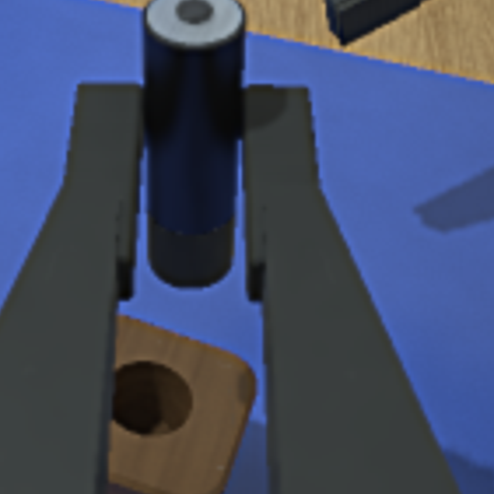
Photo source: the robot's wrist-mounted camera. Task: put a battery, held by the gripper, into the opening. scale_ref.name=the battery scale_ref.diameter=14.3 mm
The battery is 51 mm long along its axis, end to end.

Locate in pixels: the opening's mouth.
(147, 397)
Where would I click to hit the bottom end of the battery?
(190, 258)
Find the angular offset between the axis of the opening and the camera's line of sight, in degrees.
34
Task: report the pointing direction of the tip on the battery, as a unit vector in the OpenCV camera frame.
[-0.02, 0.81, 0.59]
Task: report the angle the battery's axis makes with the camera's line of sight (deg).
41
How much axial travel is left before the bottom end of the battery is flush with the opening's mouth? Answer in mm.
36 mm
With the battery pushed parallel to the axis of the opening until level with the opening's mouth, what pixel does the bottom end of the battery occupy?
(158, 377)
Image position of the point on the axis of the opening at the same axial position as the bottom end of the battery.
(179, 279)
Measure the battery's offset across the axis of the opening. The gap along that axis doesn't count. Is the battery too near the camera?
No
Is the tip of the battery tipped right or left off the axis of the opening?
right
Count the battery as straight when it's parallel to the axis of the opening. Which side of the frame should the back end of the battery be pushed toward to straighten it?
Right
